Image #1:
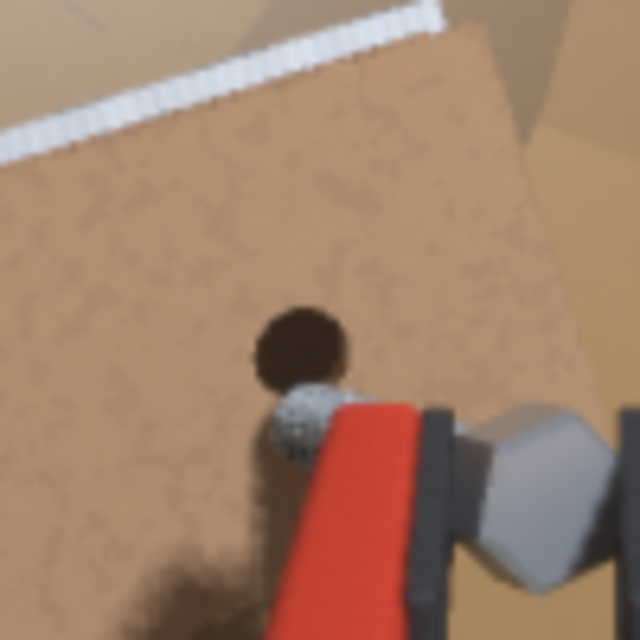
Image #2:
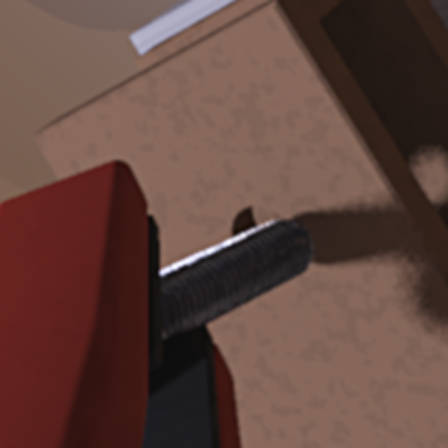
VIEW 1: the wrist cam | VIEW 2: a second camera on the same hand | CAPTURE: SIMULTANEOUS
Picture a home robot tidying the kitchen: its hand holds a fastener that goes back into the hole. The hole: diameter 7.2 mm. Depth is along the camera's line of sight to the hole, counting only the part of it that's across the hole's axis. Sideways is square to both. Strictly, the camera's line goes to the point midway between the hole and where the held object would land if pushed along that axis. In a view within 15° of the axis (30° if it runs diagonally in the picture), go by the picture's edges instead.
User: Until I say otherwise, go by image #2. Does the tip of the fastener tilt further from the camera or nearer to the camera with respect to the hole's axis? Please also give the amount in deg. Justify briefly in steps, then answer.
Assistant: Tip at (289, 246)
20 mm back along its center line: (185, 297)
If it were straight, that would be at (198, 351)
The difference has a component of 25.4 px nearer to the camera
At about 8.45 px/mm, that's 25.4 / 8.45 = 3.0 mm
Its rear end leans asin(3.0 / 20) = 9° that way, so its tip points further from the camera
=> Further, 9°
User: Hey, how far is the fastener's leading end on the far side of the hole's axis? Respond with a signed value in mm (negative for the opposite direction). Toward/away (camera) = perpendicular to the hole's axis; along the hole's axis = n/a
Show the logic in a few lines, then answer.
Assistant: Tip at (289, 246), hole at (262, 237)
Gap along the axis ≈ 2.9 mm
Pushed straight in, it lands at (301, 233)
Its miss has a component of 29.4 px nearer to the camera
Scale that way ≈ 7.74 px/mm
Offset = 29.4 / 7.74 = 3.8 mm
=> -3.8
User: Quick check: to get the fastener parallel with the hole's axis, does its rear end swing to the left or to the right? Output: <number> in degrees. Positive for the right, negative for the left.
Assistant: +12
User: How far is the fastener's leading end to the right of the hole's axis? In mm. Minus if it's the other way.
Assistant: +2.6
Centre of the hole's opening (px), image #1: (302, 355)
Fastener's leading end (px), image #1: (308, 423)
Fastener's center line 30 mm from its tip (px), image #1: (493, 482)
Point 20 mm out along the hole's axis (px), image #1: (341, 387)
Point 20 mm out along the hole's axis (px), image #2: (170, 338)
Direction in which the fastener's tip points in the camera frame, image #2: [0.50, -0.01, 0.87]
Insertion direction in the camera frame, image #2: [0.44, -0.25, 0.86]
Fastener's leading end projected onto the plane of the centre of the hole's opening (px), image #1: (303, 418)
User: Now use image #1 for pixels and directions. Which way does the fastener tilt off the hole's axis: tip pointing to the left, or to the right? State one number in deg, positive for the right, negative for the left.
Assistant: -14
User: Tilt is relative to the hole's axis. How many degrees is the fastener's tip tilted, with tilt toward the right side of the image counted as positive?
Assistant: -14°
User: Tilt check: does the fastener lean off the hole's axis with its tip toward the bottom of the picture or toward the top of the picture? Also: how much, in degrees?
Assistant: 0°
